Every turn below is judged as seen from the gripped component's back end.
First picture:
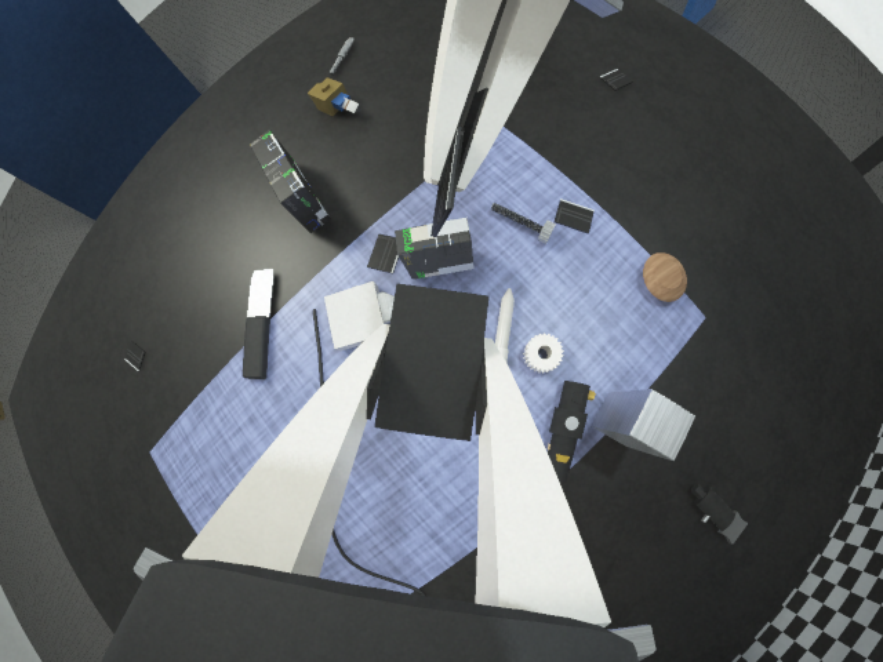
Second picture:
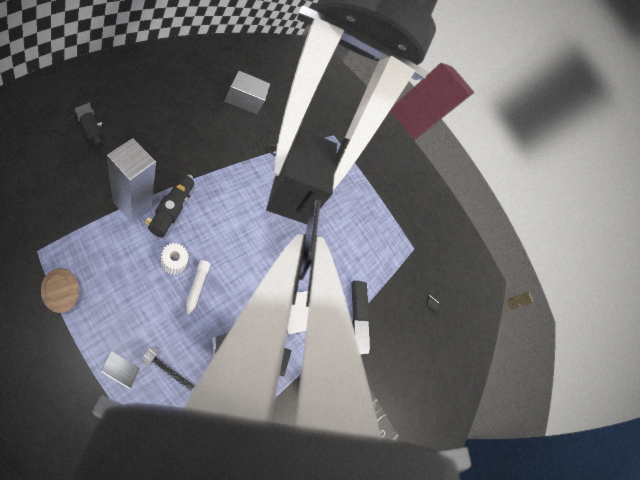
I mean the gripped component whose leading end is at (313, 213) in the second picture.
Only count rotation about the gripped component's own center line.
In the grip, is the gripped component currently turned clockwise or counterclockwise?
clockwise
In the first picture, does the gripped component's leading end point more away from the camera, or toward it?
toward
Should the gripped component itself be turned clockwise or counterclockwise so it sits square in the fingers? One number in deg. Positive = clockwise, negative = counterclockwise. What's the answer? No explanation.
-8
